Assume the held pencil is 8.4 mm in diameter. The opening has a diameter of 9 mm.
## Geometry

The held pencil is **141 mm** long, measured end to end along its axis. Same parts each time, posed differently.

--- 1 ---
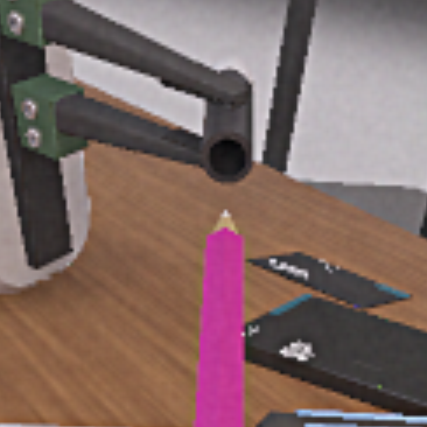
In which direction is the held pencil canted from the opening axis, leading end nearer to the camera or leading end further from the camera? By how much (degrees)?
0 deg
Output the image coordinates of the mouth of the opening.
[227, 157]

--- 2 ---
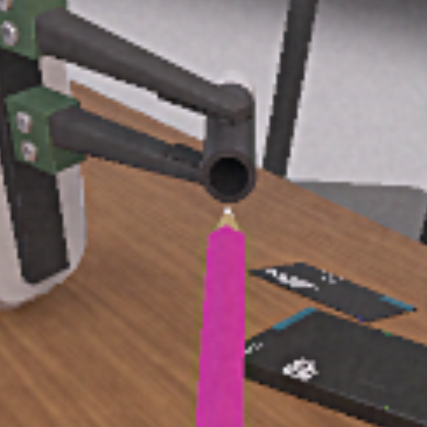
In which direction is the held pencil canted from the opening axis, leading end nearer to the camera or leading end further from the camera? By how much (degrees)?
0 deg
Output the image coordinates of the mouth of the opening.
[228, 176]

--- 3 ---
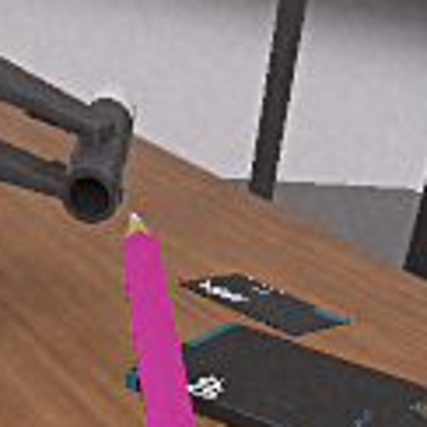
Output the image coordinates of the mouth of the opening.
[88, 196]

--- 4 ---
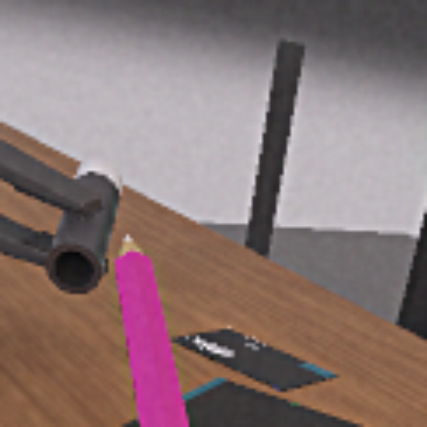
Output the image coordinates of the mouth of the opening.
[73, 269]

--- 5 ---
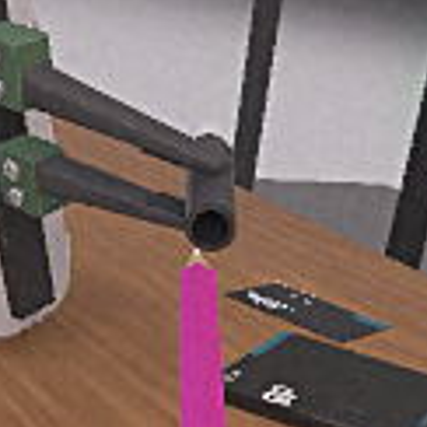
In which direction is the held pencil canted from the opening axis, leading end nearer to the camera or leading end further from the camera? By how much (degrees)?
further, 5 deg
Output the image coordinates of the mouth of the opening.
[210, 228]
